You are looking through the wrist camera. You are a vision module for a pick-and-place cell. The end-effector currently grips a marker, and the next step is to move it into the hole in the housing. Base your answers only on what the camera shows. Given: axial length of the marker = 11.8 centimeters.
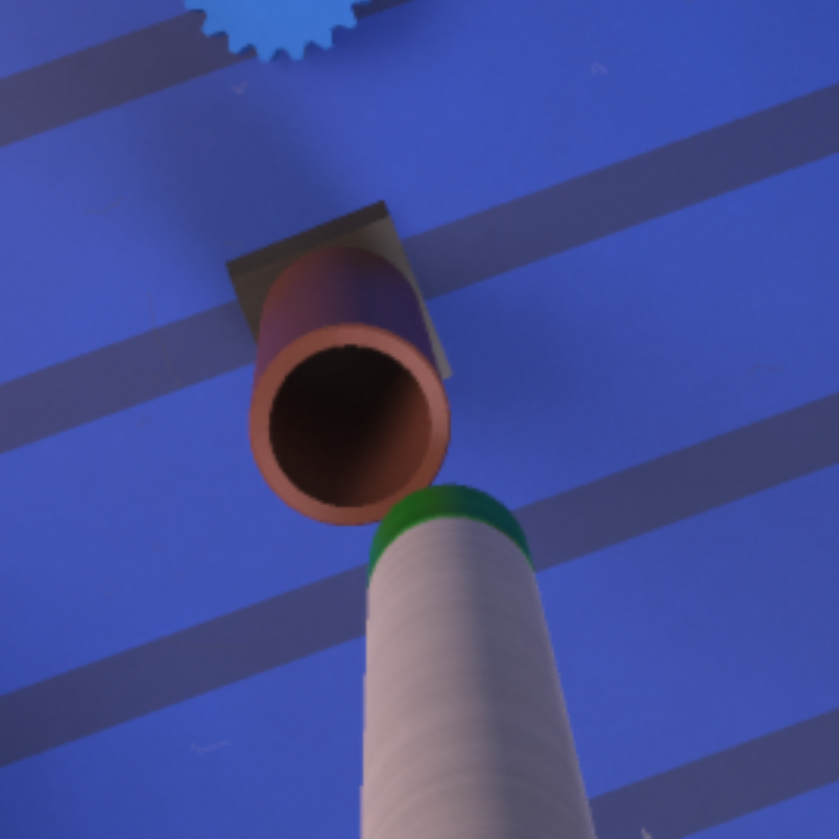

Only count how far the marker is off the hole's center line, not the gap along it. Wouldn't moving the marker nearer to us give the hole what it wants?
Yes
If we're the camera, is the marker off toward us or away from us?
away from us
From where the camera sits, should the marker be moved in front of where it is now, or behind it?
in front
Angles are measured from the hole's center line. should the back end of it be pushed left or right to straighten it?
right
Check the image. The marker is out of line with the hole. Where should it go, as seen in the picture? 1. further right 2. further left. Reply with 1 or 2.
2
